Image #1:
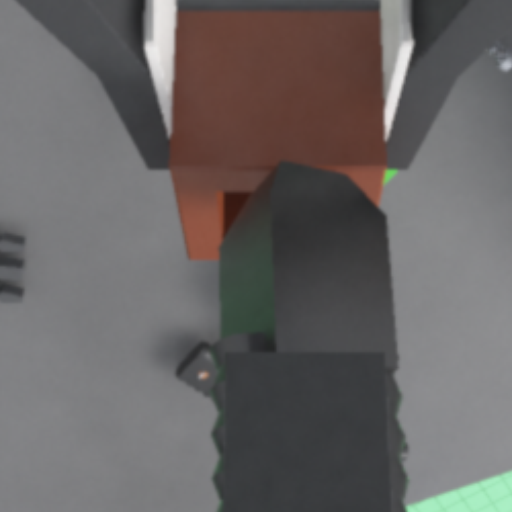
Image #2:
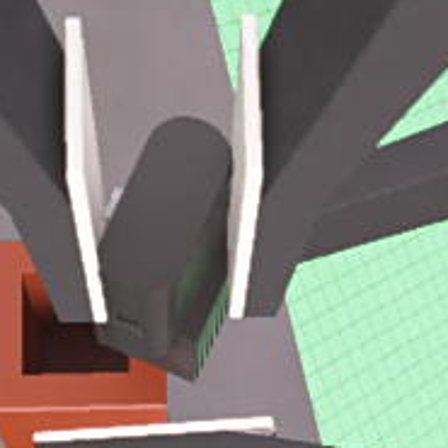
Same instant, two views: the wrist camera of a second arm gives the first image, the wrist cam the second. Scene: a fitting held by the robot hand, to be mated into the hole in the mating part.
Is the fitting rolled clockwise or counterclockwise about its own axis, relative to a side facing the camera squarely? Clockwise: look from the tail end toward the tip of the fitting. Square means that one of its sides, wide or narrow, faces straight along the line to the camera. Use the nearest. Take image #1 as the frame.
clockwise
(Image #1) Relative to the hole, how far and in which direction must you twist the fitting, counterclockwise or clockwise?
Twist it 25° counterclockwise.
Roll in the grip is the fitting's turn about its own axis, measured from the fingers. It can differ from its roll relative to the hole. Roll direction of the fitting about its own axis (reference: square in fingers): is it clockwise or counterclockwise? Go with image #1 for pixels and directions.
clockwise
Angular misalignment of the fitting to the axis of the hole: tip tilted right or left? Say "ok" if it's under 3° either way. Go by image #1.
ok
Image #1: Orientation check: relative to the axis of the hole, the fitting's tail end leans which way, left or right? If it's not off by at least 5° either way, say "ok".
ok
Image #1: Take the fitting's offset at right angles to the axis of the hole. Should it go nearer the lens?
No
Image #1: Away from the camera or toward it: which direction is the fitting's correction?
Away from the camera.
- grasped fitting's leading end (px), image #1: [298, 183]
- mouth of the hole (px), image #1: [278, 219]
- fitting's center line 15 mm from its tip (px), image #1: [304, 307]
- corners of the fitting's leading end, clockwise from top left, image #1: [281, 159], [345, 173], [313, 205], [251, 193]
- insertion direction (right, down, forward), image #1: [0.00, -0.95, 0.31]
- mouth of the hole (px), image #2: [75, 322]
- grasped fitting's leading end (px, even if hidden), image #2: [168, 330]
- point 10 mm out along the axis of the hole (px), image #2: [68, 294]
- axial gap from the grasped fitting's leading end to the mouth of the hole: 2.1 mm
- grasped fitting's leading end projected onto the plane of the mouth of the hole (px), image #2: [168, 335]
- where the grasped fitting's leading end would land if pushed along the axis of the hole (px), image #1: [297, 167]
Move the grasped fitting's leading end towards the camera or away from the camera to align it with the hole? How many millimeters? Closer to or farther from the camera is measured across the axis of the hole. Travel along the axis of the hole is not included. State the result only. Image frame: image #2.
away, 3.6 mm
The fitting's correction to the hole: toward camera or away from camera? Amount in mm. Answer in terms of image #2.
Away from camera, 3.6 mm.
